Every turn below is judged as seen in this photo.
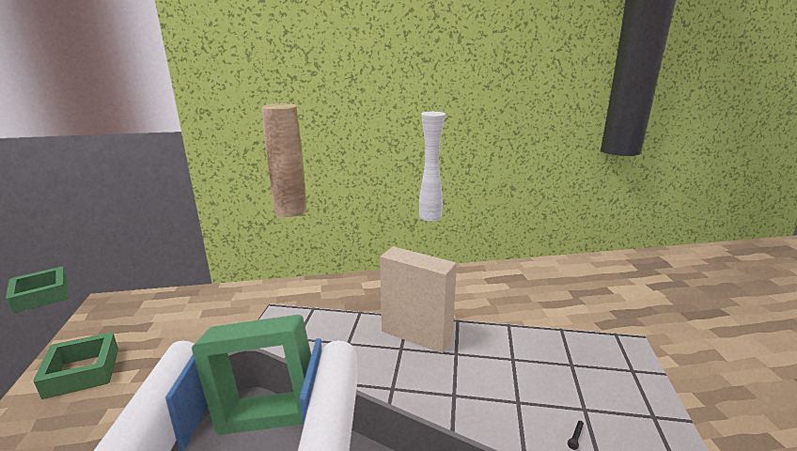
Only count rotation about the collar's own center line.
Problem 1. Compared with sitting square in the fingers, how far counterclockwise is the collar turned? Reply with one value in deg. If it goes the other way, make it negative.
9
